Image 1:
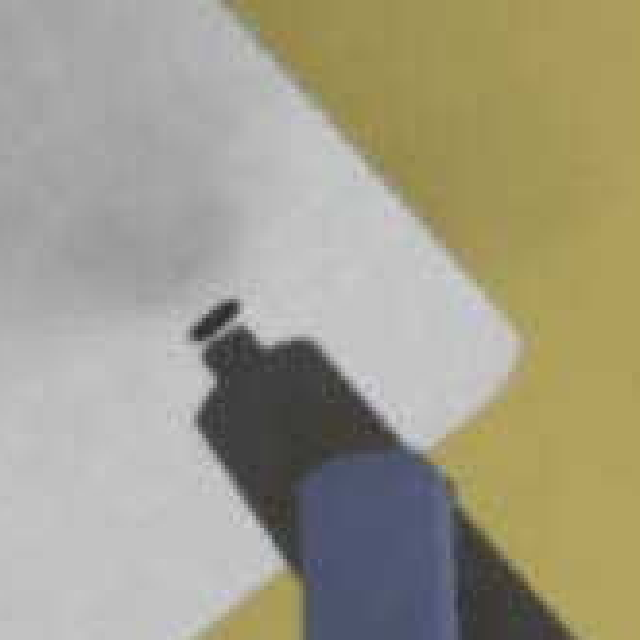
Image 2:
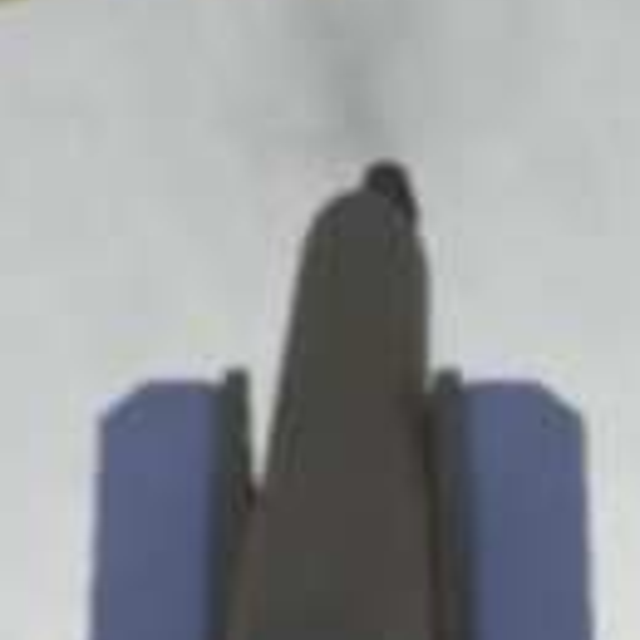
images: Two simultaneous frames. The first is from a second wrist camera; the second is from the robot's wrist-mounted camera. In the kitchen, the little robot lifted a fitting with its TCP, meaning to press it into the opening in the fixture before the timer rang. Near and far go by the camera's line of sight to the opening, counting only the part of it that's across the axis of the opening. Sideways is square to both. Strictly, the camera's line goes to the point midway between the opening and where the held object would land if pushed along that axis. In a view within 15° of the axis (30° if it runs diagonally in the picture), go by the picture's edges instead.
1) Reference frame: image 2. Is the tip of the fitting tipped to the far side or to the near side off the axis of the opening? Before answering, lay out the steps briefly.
If it were straight, the fitting would be seen about 29° from end-on
It's seen about 27° from end-on
Its tail end leans 29 - 27 = 2° to the near side, so its tip points to the far side
Final answer: far side
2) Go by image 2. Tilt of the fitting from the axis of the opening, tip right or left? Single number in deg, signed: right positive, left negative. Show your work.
Tip at [368, 236]
30 mm back along its center line: [337, 589]
If it were straight, that would be at [373, 619]
The difference has a component of 35.6 px left
At about 25.88 px/mm, that's 35.6 / 25.88 = 1.4 mm
Its tail end leans asin(1.4 / 30) = 3° that way, so its tip points right
Final answer: 3
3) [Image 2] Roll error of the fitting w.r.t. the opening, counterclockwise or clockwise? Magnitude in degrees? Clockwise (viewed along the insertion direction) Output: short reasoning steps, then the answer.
Across its tip, its midline runs from [348, 236] to [387, 236]
Matched to the opening, that would run from [349, 240] to [386, 232]
So it's rolled about 12° clockwise
Final answer: clockwise, 12°
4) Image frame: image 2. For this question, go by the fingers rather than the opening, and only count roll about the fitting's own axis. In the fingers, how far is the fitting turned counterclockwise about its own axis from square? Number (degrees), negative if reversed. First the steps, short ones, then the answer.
Across its tip, its midline runs from [348, 236] to [387, 236]
Square in the fingers, that would run from [348, 236] to [387, 237]
So it's rolled about 2° counterclockwise
Final answer: 2
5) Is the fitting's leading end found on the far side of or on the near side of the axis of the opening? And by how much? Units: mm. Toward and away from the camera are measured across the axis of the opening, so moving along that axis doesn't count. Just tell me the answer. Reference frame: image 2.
far side, 0.4 mm
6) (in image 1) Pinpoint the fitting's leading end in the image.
[224, 343]
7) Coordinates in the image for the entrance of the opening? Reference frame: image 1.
[215, 321]
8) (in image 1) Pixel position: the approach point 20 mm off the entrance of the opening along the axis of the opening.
[355, 532]
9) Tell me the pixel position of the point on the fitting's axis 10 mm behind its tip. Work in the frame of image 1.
[297, 439]
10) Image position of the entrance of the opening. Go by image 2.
[391, 199]
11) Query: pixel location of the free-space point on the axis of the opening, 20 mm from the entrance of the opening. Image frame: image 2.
[398, 428]
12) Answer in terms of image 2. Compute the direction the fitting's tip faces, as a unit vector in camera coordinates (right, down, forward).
[0.05, -0.55, 0.83]
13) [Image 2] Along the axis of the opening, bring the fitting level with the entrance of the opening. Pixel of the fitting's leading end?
[367, 207]
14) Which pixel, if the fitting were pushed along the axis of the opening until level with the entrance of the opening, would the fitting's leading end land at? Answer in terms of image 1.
[205, 314]
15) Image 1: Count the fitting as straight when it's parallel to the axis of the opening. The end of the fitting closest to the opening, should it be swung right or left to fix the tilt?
It should be swung right.
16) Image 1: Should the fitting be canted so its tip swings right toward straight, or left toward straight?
Right
